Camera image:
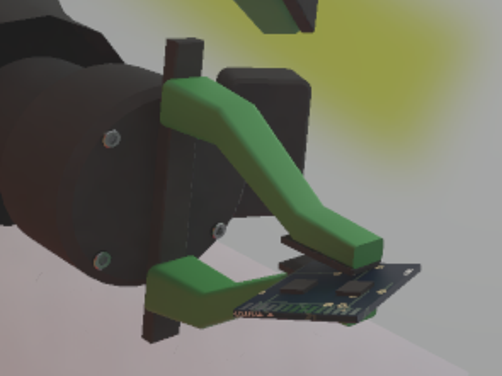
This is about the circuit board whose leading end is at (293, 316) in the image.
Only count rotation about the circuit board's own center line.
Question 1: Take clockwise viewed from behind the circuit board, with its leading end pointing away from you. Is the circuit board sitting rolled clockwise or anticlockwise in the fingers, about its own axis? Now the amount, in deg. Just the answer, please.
clockwise, 12°

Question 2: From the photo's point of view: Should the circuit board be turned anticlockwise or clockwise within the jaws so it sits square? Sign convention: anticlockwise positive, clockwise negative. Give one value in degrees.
-12

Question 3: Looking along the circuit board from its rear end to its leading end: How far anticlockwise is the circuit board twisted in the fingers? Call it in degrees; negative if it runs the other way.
-12
